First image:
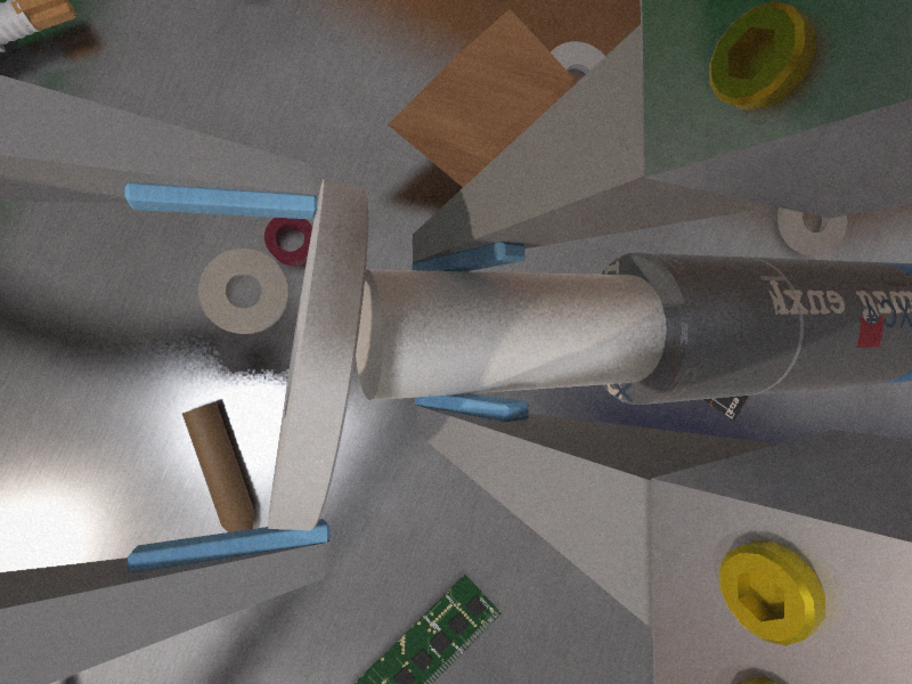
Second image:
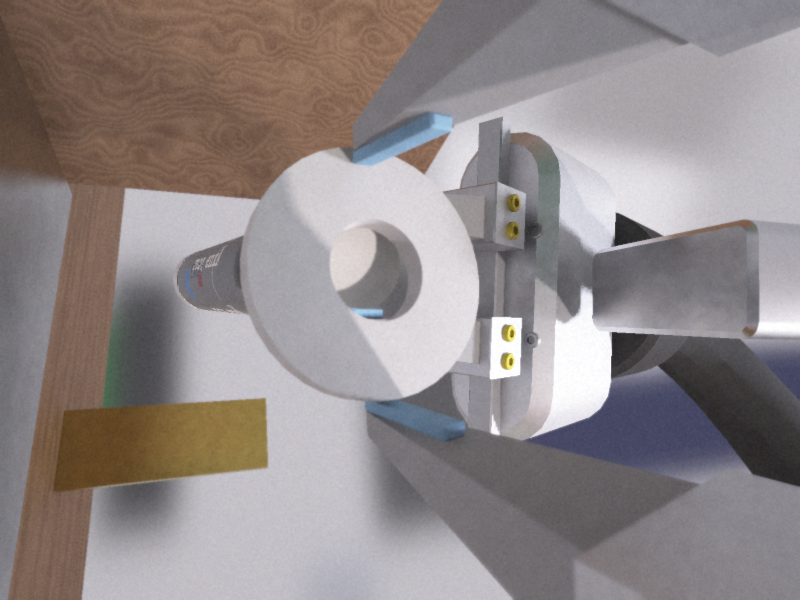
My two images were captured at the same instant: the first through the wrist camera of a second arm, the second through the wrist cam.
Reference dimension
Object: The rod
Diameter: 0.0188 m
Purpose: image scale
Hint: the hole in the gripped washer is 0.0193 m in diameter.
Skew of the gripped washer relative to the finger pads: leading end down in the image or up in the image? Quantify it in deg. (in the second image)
10° down
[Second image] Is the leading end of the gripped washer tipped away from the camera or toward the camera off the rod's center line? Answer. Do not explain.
Away
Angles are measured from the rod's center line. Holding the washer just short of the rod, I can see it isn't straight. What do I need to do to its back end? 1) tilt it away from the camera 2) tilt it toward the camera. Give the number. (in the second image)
1
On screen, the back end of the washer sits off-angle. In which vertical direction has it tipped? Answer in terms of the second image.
Up
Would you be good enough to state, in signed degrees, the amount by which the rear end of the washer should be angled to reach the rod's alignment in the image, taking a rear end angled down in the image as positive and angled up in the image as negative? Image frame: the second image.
+11°
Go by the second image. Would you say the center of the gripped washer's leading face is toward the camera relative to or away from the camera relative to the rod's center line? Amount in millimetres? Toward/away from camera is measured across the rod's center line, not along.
2.1 mm toward
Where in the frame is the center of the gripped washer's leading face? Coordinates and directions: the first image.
(334, 355)
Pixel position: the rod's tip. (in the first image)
(367, 334)
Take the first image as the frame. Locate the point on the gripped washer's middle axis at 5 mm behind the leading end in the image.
(298, 350)
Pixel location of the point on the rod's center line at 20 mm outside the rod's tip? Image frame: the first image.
(215, 338)
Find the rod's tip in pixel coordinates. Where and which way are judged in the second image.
(362, 263)
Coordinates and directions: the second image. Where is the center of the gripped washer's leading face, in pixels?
(365, 275)
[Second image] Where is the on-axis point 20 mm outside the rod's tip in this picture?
(420, 256)
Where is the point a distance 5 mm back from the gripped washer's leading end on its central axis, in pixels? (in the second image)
(377, 269)
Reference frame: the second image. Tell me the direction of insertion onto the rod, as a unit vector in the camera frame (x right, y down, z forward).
[-0.56, 0.00, 0.83]
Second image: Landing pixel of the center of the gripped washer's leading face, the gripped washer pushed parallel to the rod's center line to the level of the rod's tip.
(354, 276)
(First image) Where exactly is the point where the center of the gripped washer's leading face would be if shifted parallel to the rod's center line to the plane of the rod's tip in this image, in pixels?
(365, 354)
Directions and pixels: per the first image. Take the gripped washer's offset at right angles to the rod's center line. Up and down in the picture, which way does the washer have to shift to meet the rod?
Up
